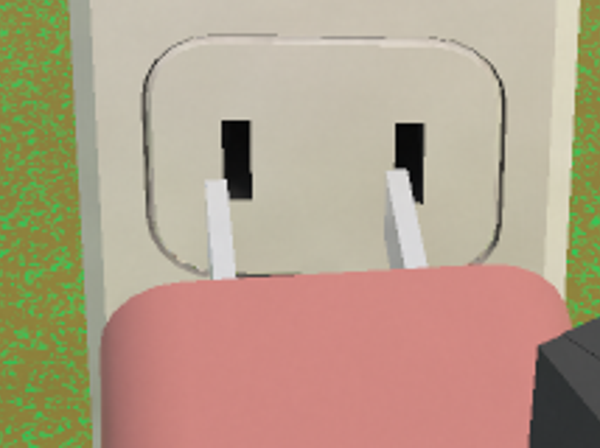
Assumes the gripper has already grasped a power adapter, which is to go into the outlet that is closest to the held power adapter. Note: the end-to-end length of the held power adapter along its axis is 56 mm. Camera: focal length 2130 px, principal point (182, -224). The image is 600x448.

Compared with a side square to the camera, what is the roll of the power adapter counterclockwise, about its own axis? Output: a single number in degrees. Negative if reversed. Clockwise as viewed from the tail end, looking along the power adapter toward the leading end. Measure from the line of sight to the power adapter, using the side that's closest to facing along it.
-6

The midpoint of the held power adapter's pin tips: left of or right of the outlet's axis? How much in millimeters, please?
1 mm left

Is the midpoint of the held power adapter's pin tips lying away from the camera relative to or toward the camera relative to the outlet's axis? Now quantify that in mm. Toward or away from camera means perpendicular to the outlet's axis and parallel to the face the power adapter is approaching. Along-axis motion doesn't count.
1 mm toward

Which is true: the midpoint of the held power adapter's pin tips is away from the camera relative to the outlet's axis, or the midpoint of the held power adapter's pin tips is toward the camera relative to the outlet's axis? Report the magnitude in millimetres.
1 mm toward

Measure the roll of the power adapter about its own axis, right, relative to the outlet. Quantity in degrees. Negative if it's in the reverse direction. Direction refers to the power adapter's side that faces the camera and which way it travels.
0

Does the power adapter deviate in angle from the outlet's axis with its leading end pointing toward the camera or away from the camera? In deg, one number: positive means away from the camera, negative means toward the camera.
-7

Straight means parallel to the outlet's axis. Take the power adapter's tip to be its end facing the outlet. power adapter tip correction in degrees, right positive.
7

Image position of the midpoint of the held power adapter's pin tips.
(305, 205)

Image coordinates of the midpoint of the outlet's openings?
(322, 162)

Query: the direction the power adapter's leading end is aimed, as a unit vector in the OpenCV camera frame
[-0.05, -0.50, 0.86]

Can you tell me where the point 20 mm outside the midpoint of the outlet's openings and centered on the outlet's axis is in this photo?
(319, 333)

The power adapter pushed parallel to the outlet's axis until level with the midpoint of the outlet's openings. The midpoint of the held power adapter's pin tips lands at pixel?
(307, 154)
